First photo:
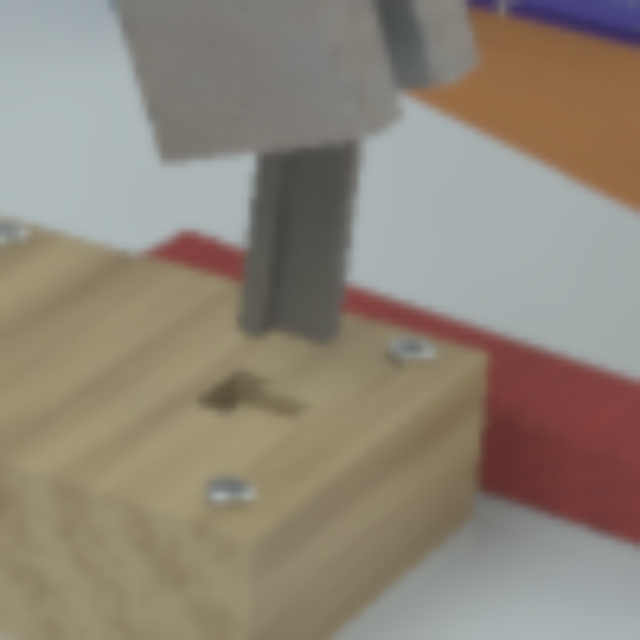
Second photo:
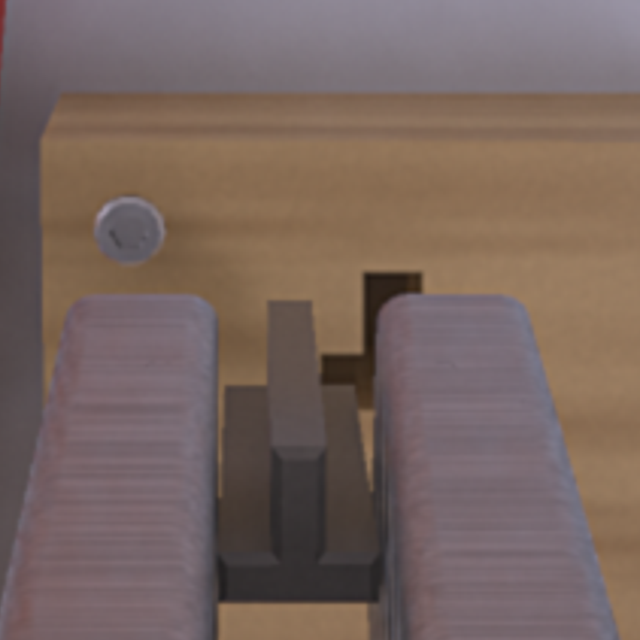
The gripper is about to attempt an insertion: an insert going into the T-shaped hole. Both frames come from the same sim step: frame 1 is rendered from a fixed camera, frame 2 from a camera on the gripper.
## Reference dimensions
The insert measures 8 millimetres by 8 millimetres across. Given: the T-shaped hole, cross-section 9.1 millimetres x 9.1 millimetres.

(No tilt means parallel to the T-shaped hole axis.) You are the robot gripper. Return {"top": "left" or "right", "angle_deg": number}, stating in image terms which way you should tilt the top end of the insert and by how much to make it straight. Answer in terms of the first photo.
{"top": "left", "angle_deg": 2}
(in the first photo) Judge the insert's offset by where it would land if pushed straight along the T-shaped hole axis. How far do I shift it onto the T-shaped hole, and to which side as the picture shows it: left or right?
2.7 mm to the left
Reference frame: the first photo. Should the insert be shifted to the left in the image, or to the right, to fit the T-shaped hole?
It should be shifted to the left.
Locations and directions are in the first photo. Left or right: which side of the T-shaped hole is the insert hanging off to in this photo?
right
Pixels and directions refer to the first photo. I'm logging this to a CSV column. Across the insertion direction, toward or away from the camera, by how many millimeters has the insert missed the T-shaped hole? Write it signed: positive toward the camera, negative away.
-6.0
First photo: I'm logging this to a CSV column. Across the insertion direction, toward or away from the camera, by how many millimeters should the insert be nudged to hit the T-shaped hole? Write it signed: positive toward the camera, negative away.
6.0
